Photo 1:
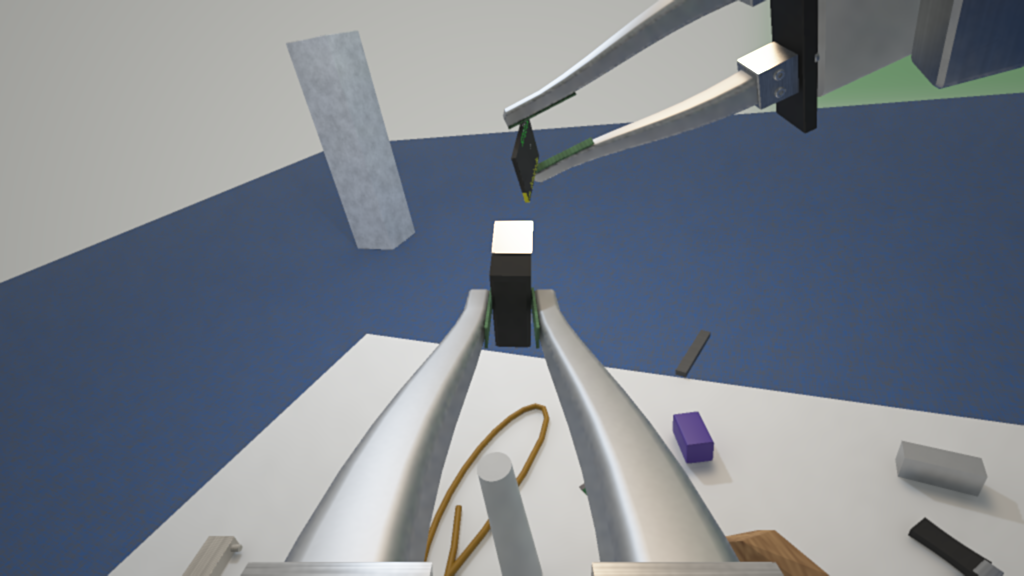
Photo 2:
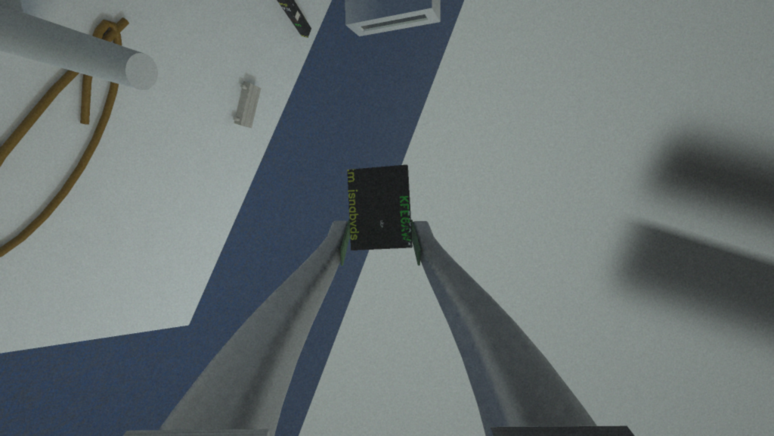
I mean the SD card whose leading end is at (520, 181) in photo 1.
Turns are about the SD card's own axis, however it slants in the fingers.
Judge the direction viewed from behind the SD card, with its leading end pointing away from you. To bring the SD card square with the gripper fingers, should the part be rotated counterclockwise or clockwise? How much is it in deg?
clockwise, 11°
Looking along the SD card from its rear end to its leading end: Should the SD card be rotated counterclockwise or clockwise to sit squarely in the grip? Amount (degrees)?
clockwise, 11°
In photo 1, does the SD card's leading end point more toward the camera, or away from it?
toward
